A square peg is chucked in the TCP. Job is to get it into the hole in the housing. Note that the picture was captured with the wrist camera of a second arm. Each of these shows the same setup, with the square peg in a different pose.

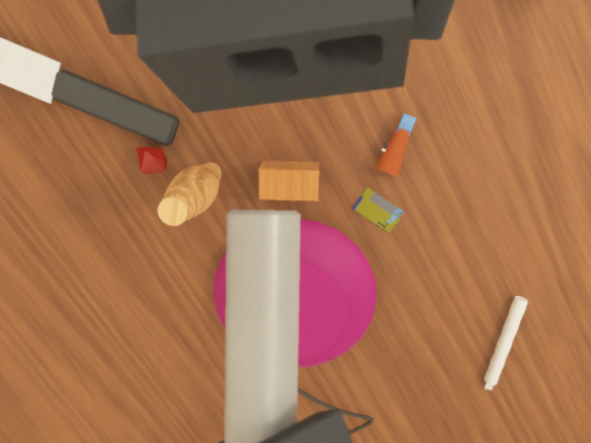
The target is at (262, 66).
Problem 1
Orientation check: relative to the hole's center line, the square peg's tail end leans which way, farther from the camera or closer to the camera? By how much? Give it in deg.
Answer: 10° farther

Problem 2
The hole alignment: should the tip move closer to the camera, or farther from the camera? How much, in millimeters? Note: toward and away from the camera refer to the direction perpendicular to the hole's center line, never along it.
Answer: 1.7 mm closer
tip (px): (264, 210)

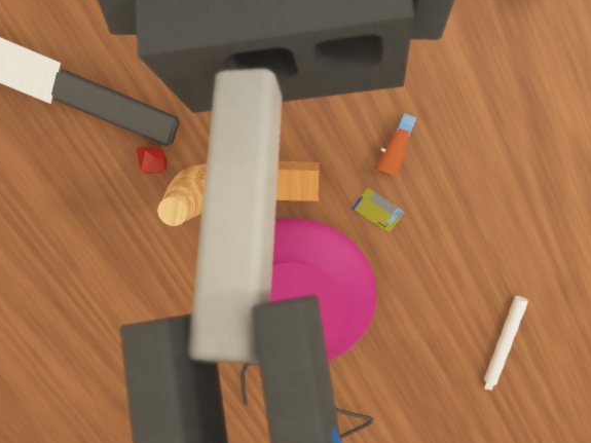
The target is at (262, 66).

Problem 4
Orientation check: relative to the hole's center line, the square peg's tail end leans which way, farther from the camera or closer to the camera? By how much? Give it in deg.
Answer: 9° closer

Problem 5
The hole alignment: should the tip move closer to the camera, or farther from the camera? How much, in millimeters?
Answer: 0.2 mm closer
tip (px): (249, 84)

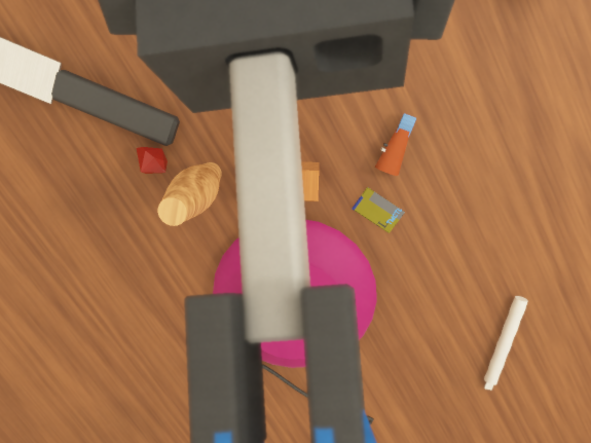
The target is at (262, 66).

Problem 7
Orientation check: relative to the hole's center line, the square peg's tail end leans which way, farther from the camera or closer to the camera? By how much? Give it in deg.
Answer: 0°

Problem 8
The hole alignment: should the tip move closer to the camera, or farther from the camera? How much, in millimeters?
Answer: 0.0 mm
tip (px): (262, 66)

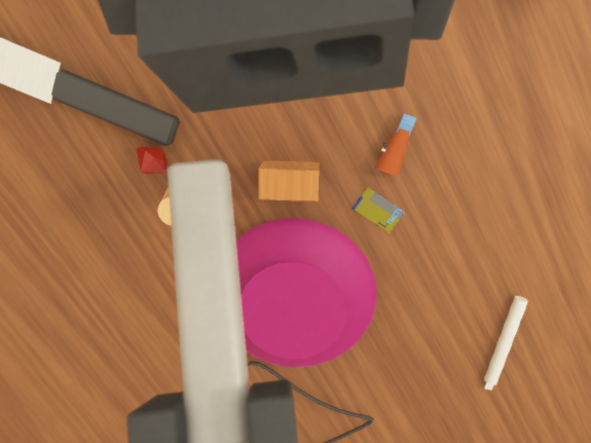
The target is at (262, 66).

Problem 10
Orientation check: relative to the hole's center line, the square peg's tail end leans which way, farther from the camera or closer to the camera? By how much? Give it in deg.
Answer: 1° closer

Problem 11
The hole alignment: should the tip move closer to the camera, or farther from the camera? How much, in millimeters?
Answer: 6.7 mm closer
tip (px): (199, 168)

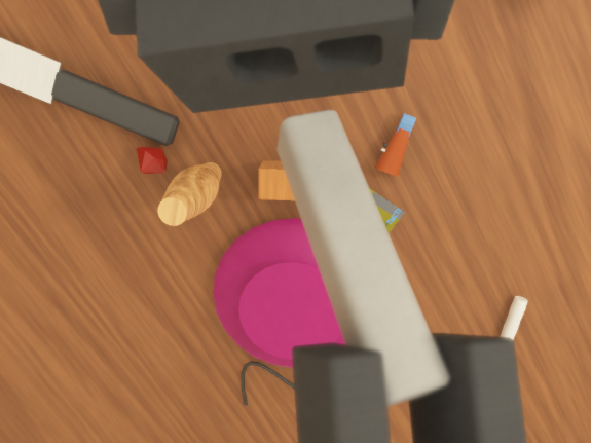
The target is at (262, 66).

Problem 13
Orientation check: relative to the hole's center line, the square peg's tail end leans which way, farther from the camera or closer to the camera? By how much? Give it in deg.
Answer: 16° closer

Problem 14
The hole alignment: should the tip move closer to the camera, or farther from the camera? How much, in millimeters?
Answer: 1.0 mm closer
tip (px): (305, 129)

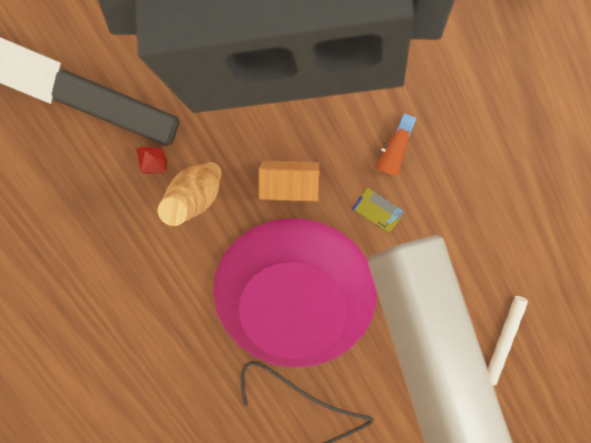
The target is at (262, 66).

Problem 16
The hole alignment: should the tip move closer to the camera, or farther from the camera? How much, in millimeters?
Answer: 0.1 mm farther
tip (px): (402, 246)

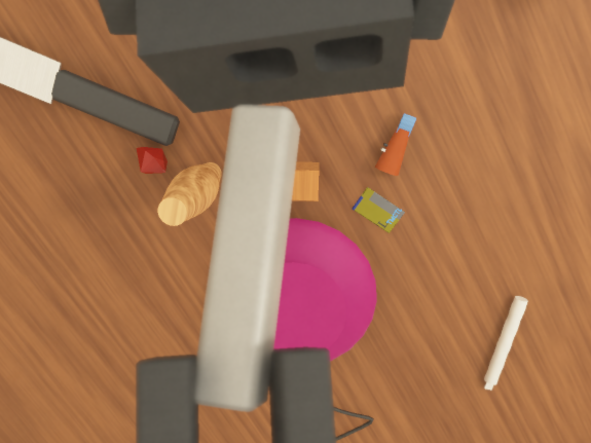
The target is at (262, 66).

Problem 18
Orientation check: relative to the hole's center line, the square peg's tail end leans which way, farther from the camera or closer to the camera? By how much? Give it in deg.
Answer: 1° closer

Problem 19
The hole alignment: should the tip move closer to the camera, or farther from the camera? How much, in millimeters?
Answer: 2.3 mm farther
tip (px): (267, 116)

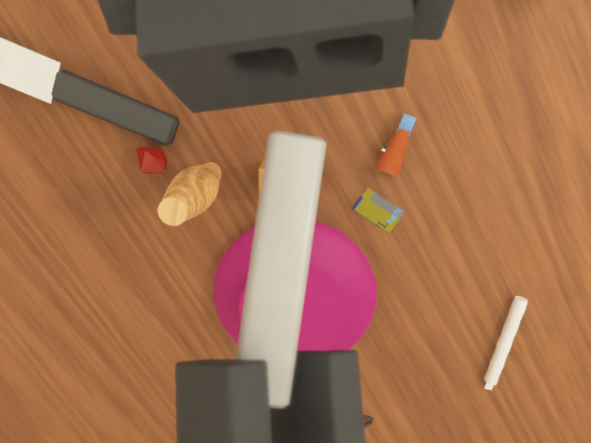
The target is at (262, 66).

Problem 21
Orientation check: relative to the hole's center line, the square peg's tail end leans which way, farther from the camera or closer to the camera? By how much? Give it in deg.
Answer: 7° farther

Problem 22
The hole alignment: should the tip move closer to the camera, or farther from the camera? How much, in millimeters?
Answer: 5.1 mm closer
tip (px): (296, 138)
